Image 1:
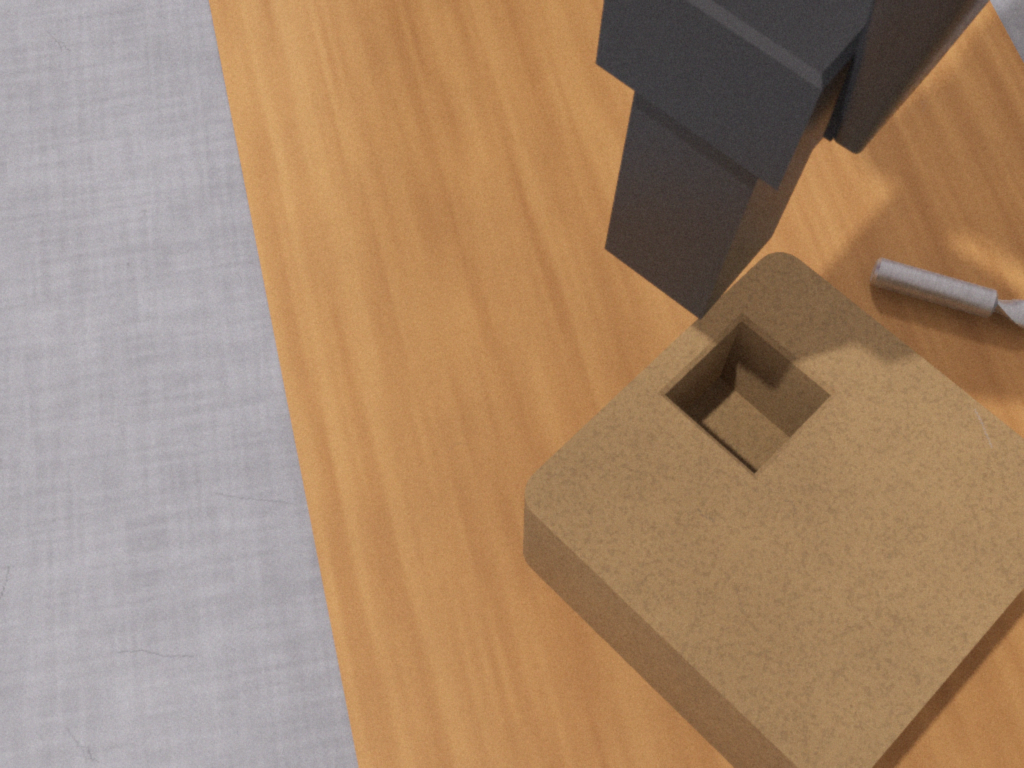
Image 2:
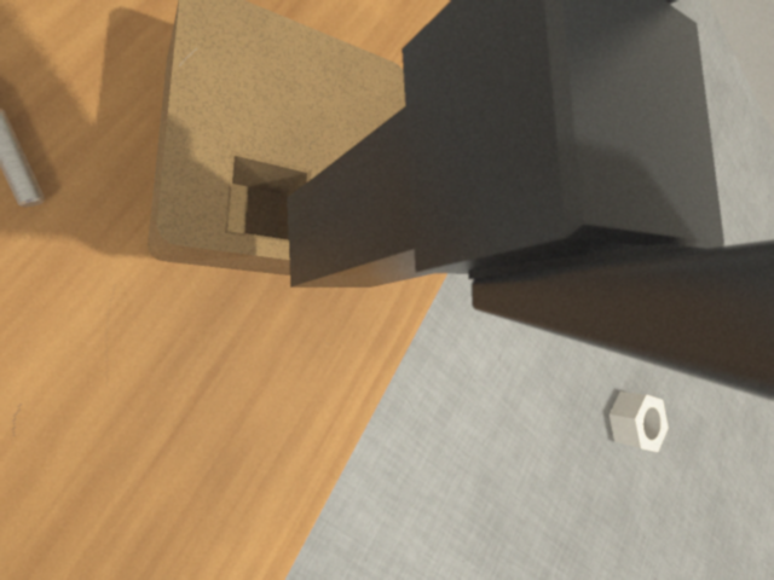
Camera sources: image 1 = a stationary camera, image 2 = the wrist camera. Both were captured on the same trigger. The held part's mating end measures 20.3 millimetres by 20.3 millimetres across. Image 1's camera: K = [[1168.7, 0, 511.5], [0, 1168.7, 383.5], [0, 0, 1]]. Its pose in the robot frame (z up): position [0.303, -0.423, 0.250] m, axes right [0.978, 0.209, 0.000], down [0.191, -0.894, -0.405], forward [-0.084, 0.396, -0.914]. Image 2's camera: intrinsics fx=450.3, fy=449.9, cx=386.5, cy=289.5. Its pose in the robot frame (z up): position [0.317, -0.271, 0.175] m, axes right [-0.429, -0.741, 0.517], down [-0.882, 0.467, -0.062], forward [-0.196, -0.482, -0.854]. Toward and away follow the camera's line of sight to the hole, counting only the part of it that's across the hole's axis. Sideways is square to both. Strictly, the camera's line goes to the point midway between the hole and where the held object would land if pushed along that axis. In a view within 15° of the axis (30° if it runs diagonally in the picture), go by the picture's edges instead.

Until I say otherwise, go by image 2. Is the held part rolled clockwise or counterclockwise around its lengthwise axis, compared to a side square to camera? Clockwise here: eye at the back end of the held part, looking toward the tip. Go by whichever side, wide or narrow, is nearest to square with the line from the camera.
clockwise
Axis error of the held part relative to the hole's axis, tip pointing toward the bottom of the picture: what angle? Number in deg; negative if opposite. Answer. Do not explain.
1
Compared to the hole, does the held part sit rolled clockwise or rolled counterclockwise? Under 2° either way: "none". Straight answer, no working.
counterclockwise
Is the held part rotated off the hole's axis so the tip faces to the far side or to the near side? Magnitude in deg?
near side, 3°
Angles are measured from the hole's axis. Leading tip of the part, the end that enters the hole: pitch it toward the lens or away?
Away
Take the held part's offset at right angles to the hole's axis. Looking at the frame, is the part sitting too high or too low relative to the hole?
Too low
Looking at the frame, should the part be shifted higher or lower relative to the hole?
Higher
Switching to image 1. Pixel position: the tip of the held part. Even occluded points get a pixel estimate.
[688, 242]
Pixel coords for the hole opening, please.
[748, 393]
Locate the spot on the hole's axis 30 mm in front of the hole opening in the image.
[781, 324]
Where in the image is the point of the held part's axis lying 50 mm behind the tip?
[748, 62]
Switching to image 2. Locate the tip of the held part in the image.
[330, 244]
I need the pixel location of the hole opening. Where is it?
[270, 199]
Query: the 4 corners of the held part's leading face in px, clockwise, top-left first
[287, 197], [365, 207], [369, 287], [290, 287]
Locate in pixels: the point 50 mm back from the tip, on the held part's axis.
[482, 178]
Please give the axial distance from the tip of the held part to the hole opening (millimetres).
38.8 mm
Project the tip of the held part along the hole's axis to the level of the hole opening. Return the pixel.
[278, 263]
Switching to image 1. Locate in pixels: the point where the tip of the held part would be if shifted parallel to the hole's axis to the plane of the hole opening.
[661, 342]
